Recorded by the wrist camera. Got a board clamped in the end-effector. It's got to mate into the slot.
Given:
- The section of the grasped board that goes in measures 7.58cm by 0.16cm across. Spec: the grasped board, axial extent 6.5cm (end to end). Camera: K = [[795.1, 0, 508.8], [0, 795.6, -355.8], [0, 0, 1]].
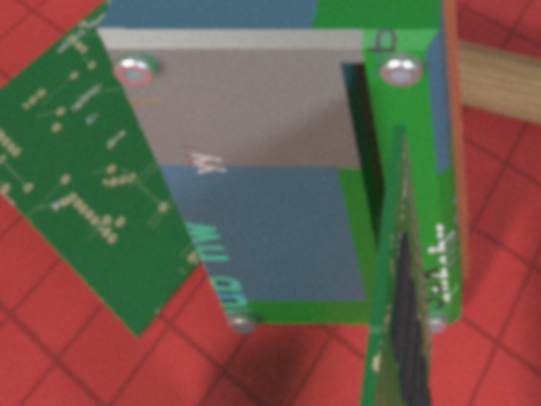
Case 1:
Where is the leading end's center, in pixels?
(416, 248)
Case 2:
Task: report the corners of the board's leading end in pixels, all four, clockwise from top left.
(394, 129), (405, 129), (432, 336), (423, 336)
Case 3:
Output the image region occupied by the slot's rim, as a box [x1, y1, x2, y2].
[340, 62, 402, 289]
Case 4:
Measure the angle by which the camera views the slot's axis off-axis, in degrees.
66.3
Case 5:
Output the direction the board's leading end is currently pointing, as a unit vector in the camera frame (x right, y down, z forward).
[0.00, -0.52, 0.85]
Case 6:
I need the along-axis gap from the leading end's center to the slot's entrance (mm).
8
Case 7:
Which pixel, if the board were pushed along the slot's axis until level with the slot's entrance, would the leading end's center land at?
(421, 191)
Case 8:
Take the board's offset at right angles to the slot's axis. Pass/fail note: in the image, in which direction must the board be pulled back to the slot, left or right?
Left
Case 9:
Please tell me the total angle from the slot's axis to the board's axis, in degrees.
0.0
